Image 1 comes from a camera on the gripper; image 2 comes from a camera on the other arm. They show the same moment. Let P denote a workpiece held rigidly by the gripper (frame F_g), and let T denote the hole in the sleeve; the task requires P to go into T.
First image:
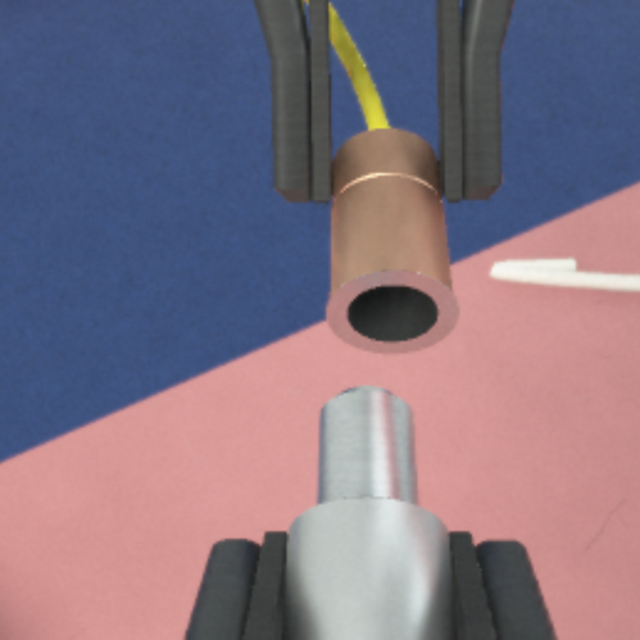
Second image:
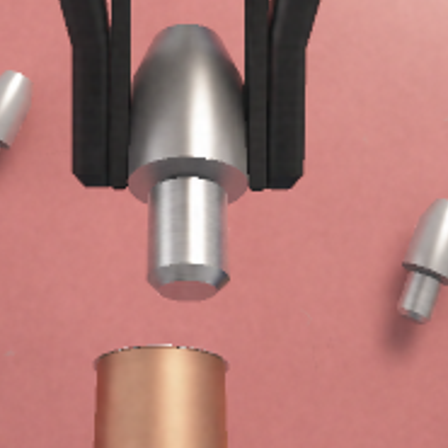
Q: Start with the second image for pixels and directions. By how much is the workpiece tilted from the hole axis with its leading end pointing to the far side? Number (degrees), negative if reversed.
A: 0

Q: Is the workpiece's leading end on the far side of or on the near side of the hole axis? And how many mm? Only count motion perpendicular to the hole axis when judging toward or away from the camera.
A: Far side, 2.7 mm

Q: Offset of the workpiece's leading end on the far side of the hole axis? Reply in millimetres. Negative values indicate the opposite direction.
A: +2.7

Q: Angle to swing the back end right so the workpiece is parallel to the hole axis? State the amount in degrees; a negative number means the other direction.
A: 0

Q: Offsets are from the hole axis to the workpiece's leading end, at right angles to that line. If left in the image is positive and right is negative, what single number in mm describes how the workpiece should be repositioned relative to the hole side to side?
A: +3.1 mm

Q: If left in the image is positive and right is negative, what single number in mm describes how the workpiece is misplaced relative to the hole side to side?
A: -3.1 mm
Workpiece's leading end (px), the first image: (366, 404)
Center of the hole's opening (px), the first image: (392, 313)
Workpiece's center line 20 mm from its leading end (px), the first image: (368, 606)
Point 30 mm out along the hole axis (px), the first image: (406, 596)
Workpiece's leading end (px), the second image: (187, 291)
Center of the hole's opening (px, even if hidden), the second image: (160, 367)
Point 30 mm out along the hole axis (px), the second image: (162, 132)
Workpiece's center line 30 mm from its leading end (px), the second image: (187, 81)
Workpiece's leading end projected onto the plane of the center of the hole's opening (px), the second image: (188, 374)
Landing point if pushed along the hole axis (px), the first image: (364, 328)

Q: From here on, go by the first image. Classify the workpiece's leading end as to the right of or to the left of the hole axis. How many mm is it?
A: Left, 3.2 mm
